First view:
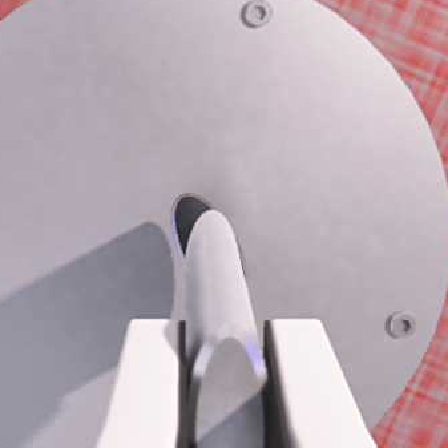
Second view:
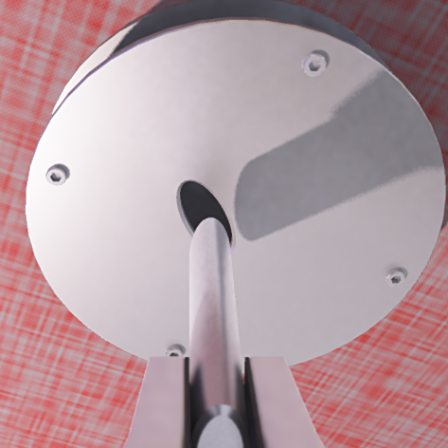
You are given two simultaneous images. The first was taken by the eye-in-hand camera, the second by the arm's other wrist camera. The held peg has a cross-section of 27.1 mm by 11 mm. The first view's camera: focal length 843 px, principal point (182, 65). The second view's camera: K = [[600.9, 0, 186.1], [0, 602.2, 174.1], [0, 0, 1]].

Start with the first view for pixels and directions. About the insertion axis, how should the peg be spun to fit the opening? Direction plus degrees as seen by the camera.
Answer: CCW 25.2°
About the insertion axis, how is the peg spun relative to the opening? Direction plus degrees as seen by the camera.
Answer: CW 25.2°
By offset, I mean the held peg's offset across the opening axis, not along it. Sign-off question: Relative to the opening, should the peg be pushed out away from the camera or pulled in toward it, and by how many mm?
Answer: Out away from the camera, 1 mm
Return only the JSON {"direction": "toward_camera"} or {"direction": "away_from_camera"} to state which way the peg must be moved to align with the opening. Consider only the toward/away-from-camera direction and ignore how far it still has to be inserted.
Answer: {"direction": "away_from_camera"}
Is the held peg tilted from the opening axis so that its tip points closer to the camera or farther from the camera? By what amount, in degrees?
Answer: 0.0°
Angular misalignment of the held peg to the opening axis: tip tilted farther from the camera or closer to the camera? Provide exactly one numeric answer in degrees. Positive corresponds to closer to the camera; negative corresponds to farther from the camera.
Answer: 0.0
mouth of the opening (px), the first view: (210, 254)
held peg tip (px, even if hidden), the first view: (211, 275)
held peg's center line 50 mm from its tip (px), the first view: (225, 394)
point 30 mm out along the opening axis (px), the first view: (216, 305)
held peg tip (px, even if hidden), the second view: (209, 257)
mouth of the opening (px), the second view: (206, 220)
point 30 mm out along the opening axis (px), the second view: (210, 288)
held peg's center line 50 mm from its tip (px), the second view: (217, 415)
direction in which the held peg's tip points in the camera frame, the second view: [0.00, -0.49, 0.87]
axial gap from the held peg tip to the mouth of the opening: 16 mm
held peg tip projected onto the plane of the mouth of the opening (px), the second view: (207, 222)
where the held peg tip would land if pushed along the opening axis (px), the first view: (209, 250)
